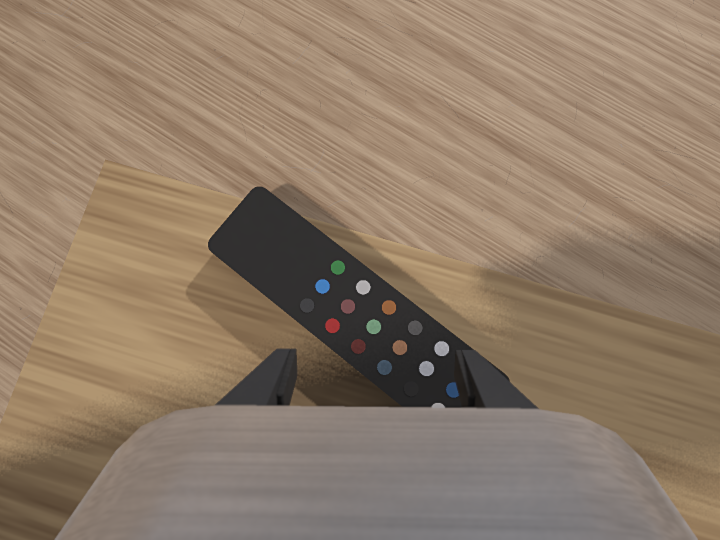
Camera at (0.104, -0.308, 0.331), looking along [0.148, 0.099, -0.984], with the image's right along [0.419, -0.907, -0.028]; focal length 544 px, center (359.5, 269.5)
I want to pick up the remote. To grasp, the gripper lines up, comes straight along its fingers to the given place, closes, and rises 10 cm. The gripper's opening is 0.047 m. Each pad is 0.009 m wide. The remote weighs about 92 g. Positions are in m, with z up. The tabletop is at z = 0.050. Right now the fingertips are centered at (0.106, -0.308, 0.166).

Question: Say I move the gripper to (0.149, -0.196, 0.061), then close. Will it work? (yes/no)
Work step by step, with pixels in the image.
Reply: Open fingertips: (170, 197) and (259, 197)
Their height above the table: 0.011 m
Way in: a finger hits the remote at (257, 209).
Answer: no
